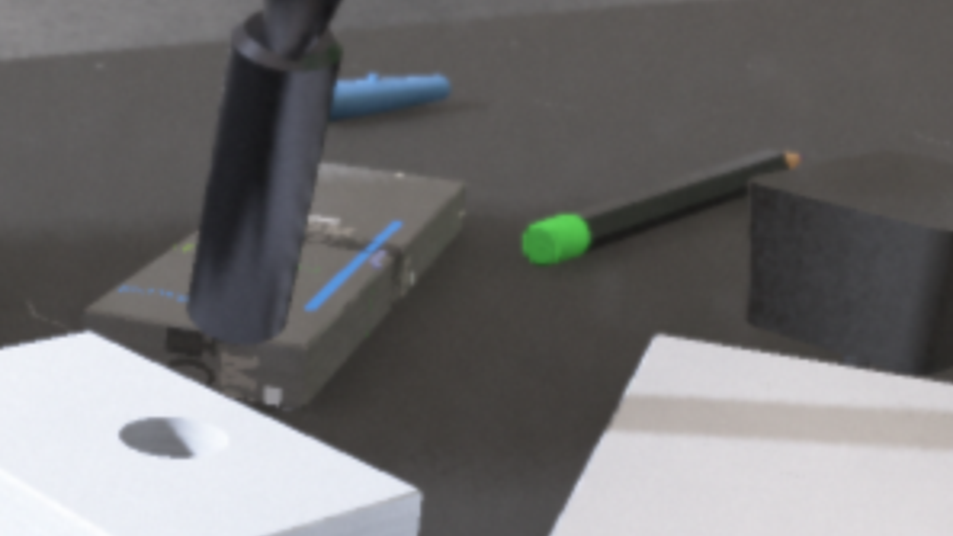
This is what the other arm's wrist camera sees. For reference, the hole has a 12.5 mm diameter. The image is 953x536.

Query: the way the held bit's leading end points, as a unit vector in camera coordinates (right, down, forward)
[-0.12, 0.78, 0.62]

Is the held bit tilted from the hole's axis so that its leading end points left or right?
left

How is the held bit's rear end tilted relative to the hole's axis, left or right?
right

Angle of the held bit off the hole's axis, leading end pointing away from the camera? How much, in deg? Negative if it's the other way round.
20

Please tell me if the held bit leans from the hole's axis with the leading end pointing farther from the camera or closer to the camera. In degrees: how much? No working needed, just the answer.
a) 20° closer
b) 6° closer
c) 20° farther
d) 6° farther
c

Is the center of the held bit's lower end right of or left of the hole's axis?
right

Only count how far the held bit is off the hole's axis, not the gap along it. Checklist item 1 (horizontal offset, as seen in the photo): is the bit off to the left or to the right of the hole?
Right

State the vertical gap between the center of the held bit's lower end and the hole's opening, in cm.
1.38

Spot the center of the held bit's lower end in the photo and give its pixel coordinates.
(235, 319)

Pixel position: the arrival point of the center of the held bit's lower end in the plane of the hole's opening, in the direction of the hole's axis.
(227, 434)

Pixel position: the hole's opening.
(172, 437)

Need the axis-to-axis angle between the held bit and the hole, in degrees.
21
